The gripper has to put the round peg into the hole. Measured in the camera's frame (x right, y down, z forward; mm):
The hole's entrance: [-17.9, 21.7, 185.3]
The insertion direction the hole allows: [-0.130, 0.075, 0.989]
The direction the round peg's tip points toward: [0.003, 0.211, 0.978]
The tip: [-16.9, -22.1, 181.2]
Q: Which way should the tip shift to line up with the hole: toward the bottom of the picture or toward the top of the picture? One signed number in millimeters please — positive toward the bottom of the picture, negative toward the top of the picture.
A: 43.4

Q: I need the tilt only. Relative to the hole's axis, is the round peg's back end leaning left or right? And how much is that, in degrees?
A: left, 8°

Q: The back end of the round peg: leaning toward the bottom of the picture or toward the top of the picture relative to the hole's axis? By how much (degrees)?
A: up, 8°
